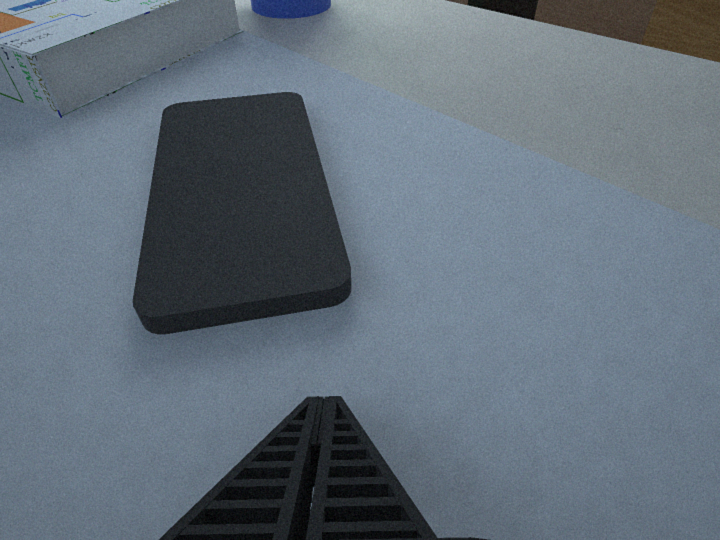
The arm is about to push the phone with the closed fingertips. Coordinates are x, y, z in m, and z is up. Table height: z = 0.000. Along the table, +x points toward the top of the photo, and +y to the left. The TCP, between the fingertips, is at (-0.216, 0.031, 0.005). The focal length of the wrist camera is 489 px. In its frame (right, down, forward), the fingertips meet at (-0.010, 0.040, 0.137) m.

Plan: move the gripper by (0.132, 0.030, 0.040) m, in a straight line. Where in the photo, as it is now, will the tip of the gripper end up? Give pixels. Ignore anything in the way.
(262, 74)

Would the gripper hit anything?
No.

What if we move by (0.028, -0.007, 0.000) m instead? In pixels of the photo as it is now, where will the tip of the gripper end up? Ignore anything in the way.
(350, 334)
